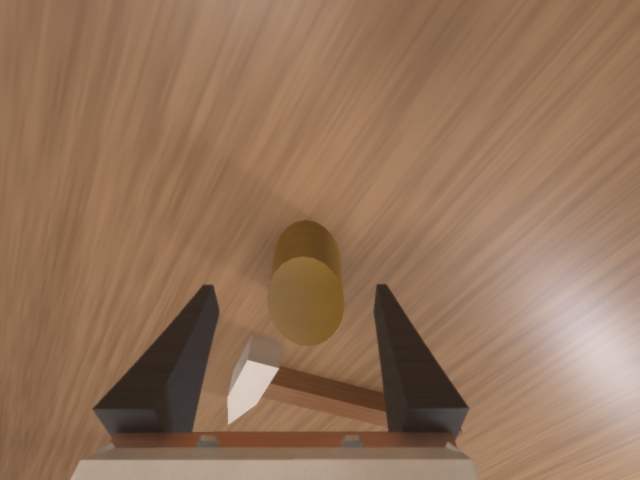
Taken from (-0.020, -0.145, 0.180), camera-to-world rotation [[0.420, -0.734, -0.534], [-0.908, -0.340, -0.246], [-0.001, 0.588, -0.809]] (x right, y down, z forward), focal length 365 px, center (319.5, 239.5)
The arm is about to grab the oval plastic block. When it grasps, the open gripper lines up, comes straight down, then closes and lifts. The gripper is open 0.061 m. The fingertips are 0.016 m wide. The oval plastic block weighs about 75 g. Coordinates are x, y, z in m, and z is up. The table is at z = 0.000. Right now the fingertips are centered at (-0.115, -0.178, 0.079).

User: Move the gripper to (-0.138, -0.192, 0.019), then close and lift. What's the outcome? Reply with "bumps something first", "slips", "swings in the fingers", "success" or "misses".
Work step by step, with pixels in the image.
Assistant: Open fingertips: (253, 255) and (362, 255)
Their height above the table: 0.019 m
Way in: clear.
The fingers overlap it by 0.015 m from their tips.
Width at the pads: 0.038 m
Once gripped, the pads press on it about 15° from head-on.
Weight: about 75 g
Center of mass: (306, 285), 0.025 m horizontally from the middle of where it's gripped
The pads can hold that.
Answer: success
